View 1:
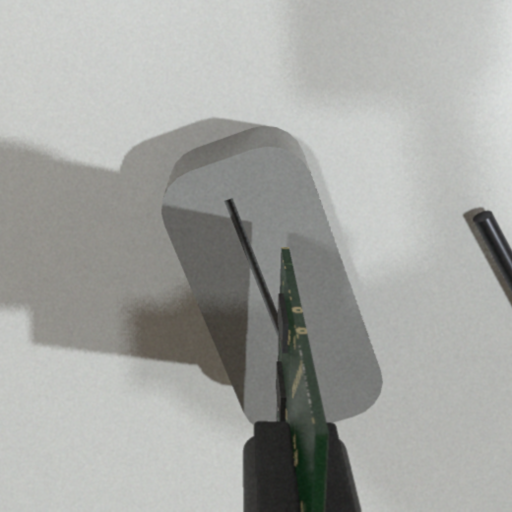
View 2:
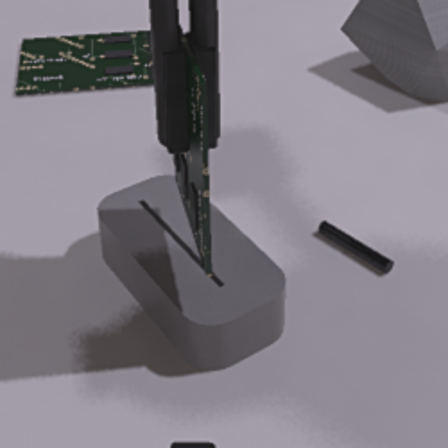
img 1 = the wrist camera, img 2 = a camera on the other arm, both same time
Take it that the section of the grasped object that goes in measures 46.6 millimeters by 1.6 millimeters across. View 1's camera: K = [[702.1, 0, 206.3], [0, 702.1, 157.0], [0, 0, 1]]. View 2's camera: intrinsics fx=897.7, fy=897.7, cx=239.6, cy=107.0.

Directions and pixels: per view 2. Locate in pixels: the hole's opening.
(179, 240)

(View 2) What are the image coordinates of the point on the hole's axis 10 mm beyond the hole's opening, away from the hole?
(177, 215)

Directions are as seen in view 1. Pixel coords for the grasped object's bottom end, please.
(281, 353)

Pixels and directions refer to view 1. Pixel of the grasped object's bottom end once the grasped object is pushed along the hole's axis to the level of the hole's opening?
(278, 324)

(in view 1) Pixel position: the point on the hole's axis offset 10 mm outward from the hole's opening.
(267, 317)

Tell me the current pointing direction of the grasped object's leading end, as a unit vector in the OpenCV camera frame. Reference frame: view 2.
[0.01, 0.86, 0.51]

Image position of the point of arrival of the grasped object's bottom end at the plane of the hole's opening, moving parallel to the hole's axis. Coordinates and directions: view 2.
(193, 255)

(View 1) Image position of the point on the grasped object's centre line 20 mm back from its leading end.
(289, 411)

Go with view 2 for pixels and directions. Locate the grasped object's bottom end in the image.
(192, 224)

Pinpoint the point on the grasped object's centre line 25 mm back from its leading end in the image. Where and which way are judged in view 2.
(189, 152)

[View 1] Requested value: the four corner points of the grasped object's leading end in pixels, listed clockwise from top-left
(280, 248), (289, 248), (282, 451), (275, 451)

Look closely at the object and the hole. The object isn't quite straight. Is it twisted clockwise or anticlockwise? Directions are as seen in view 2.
clockwise

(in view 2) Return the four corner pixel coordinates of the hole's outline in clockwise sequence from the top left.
(138, 201), (143, 199), (224, 284), (219, 287)

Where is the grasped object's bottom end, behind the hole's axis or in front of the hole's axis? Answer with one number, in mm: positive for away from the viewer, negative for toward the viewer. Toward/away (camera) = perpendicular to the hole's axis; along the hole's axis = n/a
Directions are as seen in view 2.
-7

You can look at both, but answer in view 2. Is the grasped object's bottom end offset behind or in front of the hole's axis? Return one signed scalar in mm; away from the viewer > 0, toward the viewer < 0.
-7

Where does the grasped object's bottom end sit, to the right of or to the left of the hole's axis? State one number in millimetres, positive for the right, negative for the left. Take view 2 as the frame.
+4

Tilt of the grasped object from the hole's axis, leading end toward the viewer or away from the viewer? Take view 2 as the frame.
toward

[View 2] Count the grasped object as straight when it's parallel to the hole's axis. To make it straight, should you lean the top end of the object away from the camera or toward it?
toward

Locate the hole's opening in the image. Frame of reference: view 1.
(265, 294)
